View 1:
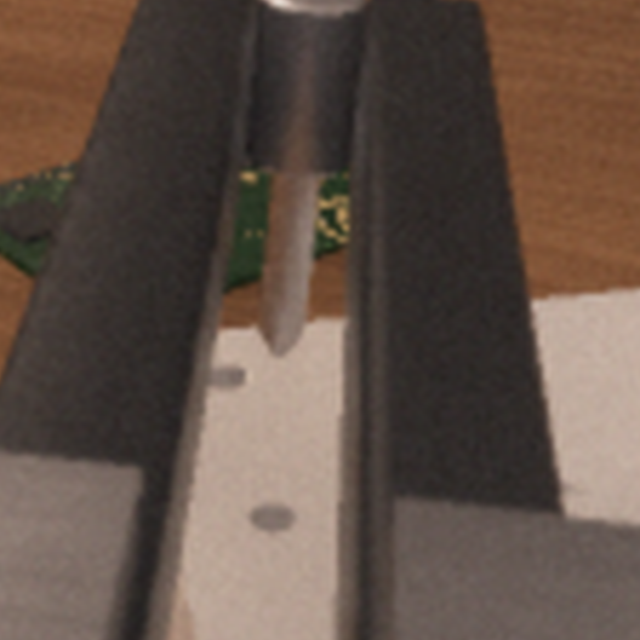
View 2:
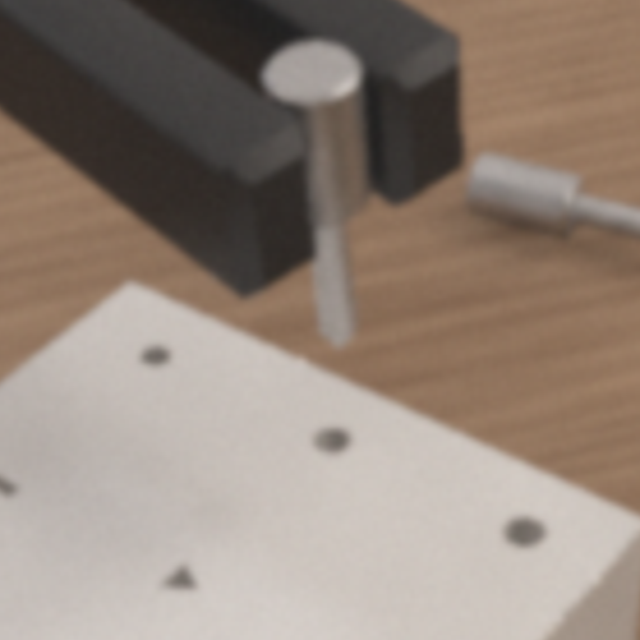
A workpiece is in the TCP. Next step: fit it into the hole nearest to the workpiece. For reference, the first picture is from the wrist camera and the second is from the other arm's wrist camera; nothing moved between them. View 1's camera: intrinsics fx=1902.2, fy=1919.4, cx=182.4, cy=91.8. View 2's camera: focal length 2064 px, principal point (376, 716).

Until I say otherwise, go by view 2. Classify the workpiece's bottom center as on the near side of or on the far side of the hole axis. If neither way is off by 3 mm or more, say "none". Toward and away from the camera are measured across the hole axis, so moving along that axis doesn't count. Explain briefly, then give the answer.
View 2: bottom at (340, 343), hole at (332, 440)
View 1: bottom at (278, 355), hole at (272, 517)
Let g be the gap along the axis, d the offset away from view 2's camera, and s the offset to the right in view 2
s ≈ 1.1 mm
In view 2 it looks 10.2 mm out along the axis: 0.75 g + 0.66 d = 10.2
In view 1 it looks 14.1 mm out along the axis: 0.83 g - 0.42 d + 0.38 s = 14.1
Solving: g = 15.4 mm, d = -2.1 mm
Answer: none
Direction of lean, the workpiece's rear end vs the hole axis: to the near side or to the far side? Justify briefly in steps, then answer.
Bottom at (340, 343)
30 mm back along its center line: (316, 107)
If it were straight, that would be at (335, 93)
The difference has a component of 12.5 px to the near side
At about 5.88 px/mm, that's 12.5 / 5.88 = 2.1 mm
Its rear end leans asin(2.1 / 30) = 4° that way, so its bottom points to the far side
Answer: Near side
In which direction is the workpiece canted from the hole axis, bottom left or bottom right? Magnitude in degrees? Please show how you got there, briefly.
Bottom at (340, 343)
30 mm back along its center line: (316, 107)
If it were straight, that would be at (335, 93)
The difference has a component of 19.8 px left
At about 10.54 px/mm, that's 19.8 / 10.54 = 1.9 mm
Its rear end leans asin(1.9 / 30) = 4° that way, so its bottom points right
Answer: Right, 4 deg
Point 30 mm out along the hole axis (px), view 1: (269, 220)
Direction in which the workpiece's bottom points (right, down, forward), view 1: [-0.07, 0.93, 0.36]
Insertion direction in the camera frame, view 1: [0.03, 0.93, 0.37]
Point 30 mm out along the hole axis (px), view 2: (327, 216)
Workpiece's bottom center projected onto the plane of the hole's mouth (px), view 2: (342, 453)
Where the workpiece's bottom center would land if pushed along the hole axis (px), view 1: (280, 502)
